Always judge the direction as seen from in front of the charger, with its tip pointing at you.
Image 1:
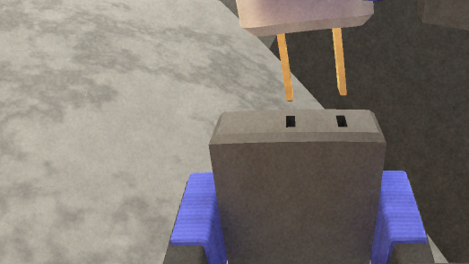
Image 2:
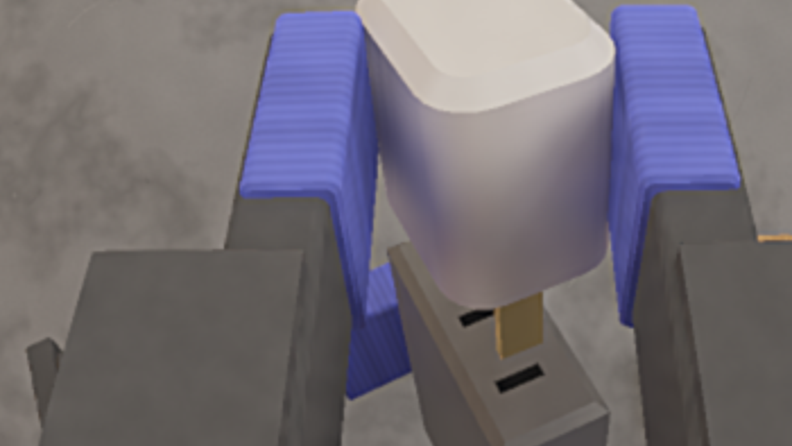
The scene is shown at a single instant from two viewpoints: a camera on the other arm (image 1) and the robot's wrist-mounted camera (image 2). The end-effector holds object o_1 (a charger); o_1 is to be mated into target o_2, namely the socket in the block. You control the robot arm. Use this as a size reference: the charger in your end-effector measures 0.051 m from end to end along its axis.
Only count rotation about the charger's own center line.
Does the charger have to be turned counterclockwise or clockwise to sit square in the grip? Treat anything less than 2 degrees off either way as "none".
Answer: Counterclockwise

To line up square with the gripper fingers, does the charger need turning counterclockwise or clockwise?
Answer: Counterclockwise
